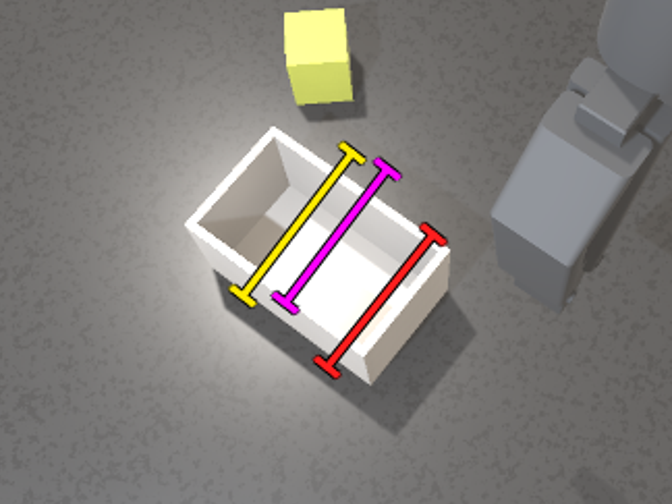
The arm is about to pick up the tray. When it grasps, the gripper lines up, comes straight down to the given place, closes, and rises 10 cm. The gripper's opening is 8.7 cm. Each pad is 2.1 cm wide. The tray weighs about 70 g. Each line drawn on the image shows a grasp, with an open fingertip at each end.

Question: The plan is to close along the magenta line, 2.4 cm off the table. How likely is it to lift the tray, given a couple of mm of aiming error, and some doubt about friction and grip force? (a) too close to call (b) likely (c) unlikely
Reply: c
